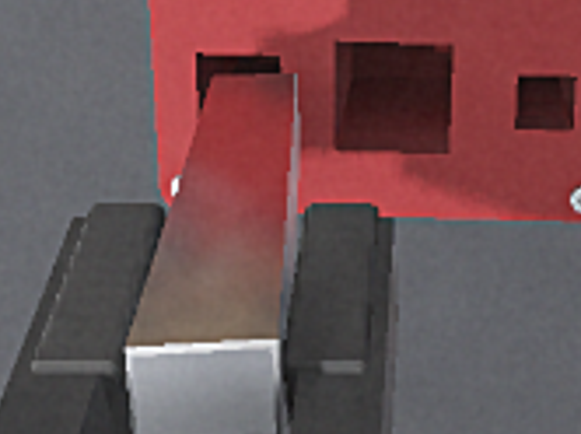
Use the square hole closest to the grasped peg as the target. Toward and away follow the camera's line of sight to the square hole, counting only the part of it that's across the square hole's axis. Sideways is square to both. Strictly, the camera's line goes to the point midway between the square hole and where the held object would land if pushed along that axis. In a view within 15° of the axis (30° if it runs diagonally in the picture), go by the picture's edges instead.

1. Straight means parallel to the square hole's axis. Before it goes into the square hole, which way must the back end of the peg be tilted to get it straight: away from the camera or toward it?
The back end must be tilted 6° away from the camera.
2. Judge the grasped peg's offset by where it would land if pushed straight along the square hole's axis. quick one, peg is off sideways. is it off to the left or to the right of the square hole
to the right
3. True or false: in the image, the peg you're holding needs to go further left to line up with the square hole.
True
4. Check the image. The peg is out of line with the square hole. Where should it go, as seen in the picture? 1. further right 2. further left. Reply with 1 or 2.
2
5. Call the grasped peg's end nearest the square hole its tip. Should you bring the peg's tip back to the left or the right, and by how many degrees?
The right, 5°
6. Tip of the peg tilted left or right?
Left
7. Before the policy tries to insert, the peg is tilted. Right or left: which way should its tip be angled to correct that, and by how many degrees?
Right, 5 degrees
